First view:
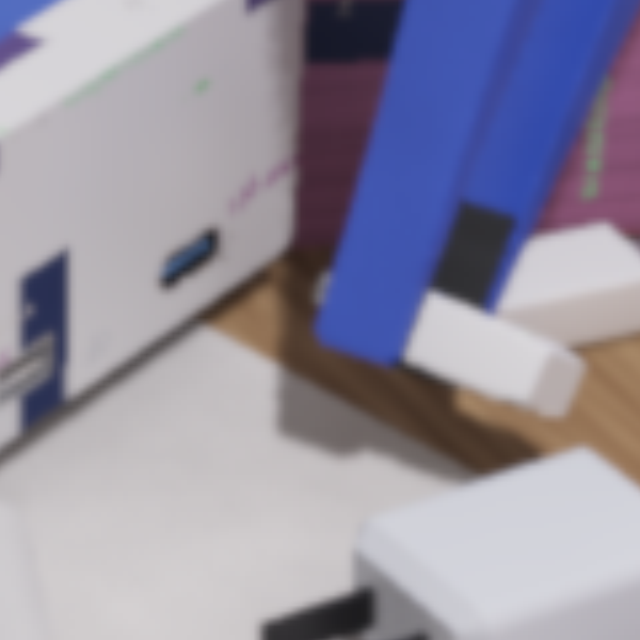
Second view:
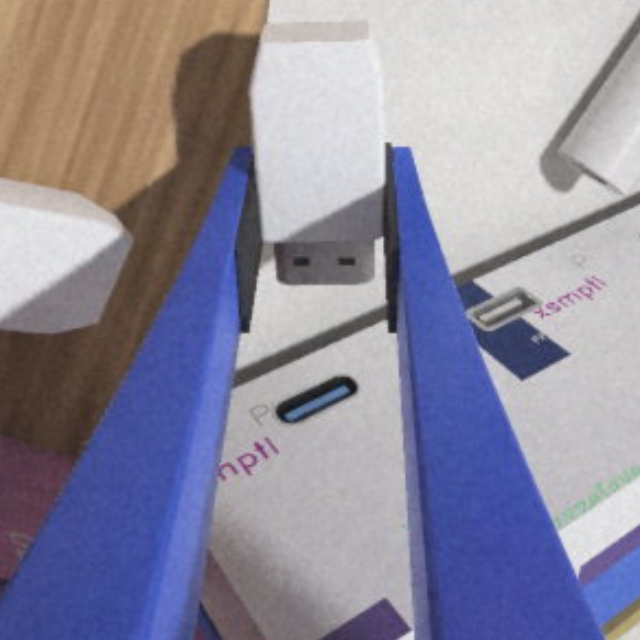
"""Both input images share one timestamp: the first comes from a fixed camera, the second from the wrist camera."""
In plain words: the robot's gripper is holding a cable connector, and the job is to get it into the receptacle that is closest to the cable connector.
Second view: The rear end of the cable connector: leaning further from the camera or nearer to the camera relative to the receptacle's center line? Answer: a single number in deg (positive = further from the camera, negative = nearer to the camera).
2.6
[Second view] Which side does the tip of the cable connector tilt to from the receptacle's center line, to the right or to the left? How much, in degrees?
0.7° right
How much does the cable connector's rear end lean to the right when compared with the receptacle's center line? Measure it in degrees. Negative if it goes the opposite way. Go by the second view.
-0.7
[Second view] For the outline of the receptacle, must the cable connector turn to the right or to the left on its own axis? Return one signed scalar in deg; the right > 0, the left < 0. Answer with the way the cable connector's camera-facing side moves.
34.4
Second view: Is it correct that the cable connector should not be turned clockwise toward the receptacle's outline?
Yes
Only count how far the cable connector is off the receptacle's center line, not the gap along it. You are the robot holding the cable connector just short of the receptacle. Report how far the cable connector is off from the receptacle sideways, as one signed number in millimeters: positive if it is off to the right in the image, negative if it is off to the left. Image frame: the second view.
+1.8 mm
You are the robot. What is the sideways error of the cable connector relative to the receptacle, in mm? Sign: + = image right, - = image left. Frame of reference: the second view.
+1.8 mm
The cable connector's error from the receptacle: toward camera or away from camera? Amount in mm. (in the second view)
Toward camera, 2.8 mm.
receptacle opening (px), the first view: (189, 259)
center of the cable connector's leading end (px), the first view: (338, 292)
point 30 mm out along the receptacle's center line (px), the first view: (358, 320)
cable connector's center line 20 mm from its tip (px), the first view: (453, 341)
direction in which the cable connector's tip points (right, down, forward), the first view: [-0.74, -0.42, 0.53]
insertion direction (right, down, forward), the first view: [-0.75, -0.38, 0.55]
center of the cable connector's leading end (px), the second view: (325, 275)
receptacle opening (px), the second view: (317, 399)
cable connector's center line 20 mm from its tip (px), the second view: (320, 152)
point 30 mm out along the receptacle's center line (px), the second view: (312, 245)
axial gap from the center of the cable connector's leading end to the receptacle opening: 26.4 mm
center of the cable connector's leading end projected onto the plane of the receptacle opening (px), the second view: (329, 411)
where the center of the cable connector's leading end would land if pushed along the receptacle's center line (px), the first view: (190, 239)
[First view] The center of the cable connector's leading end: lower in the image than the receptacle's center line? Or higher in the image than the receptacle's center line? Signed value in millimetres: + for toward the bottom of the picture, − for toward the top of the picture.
-2.7
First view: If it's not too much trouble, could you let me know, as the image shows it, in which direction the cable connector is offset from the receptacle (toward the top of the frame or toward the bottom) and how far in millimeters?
Toward the top of the frame, 2.7 mm
